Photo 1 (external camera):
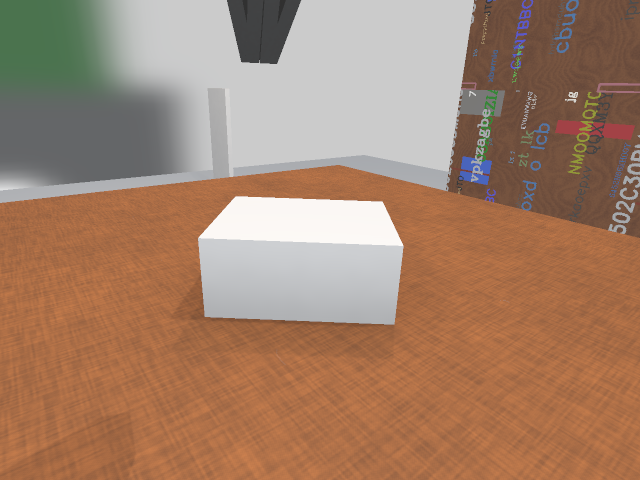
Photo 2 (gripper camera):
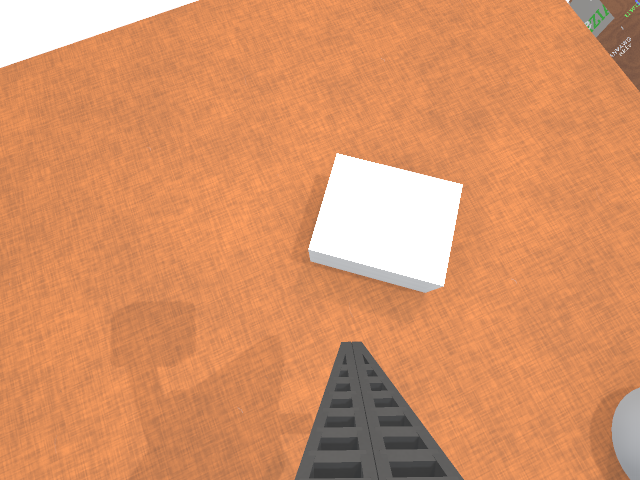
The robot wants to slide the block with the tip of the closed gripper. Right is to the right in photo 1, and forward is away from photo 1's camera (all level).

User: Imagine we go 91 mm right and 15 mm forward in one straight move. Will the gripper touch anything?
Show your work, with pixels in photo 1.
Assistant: Path of the gripper's tip: (254, 40) to (627, 60)
Height above the table: 100 mm to 100 mm
Nothing is in the way.
Answer: No.
